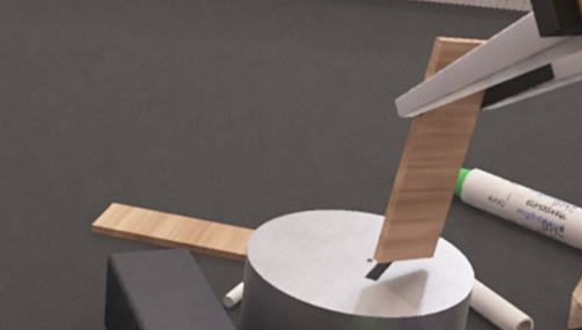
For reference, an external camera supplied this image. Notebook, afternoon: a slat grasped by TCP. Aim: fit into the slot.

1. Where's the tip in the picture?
(403, 258)
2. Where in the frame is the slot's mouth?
(383, 264)
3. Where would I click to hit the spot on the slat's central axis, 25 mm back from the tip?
(423, 192)
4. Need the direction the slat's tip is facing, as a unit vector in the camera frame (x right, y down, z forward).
[-0.22, 0.92, 0.33]
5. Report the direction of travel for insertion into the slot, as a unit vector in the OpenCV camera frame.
[-0.10, 0.93, 0.34]
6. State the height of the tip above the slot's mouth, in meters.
0.0043 m
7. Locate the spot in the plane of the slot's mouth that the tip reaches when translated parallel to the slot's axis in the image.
(401, 269)
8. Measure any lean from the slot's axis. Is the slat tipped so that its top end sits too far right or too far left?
right
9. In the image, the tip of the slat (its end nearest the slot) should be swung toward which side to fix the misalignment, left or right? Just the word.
right
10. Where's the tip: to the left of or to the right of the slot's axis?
Right
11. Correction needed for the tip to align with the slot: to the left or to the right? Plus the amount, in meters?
Left, 0.0064 m
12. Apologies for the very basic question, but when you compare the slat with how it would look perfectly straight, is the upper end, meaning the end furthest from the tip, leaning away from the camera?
Yes
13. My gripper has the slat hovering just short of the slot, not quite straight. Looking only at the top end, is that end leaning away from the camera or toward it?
Away from the camera.
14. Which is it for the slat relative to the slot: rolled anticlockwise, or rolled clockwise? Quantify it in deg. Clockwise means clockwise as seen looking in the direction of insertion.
Clockwise, 32°
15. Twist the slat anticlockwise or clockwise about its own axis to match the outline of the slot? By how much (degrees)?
Anticlockwise, 32°
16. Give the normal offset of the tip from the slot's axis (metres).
0.0065 m
